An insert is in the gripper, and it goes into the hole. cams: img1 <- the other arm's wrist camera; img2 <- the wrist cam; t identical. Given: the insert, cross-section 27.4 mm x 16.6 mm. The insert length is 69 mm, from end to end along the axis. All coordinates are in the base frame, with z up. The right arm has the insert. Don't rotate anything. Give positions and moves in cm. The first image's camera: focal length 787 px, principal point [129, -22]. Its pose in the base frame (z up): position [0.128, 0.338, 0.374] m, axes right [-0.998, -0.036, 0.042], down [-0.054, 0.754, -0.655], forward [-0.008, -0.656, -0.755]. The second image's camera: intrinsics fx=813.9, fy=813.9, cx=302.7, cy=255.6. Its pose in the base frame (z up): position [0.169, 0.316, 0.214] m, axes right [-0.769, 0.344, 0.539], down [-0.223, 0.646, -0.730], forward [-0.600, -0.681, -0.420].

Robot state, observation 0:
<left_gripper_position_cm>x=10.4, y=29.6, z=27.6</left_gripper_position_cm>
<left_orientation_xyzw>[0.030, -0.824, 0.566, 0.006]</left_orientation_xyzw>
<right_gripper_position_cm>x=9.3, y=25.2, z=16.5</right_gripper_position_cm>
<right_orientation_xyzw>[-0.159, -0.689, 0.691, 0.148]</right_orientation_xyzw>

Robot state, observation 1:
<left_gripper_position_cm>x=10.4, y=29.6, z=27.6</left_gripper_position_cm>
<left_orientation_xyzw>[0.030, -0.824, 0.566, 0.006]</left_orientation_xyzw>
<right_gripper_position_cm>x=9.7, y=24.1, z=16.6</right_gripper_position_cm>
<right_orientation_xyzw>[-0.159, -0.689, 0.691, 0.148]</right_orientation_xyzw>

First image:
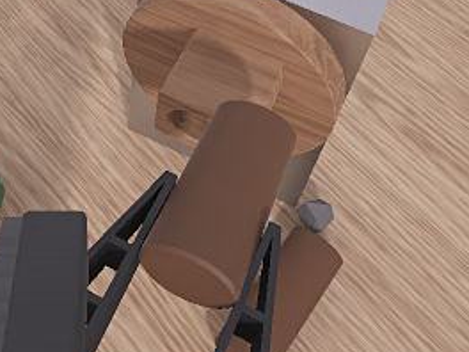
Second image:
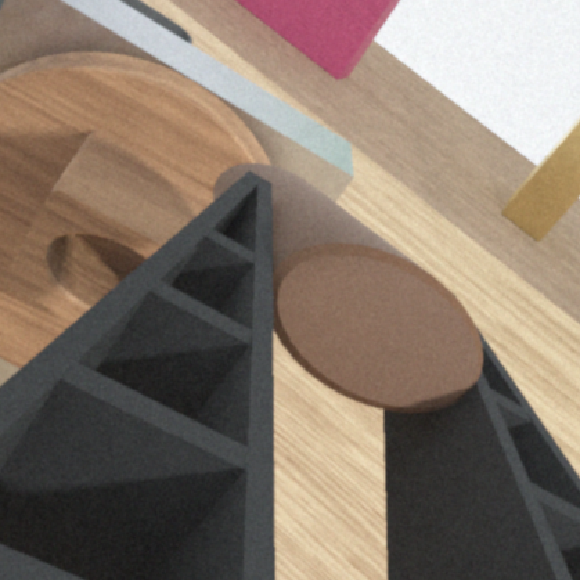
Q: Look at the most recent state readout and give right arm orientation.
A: [-0.159, -0.689, 0.691, 0.148]
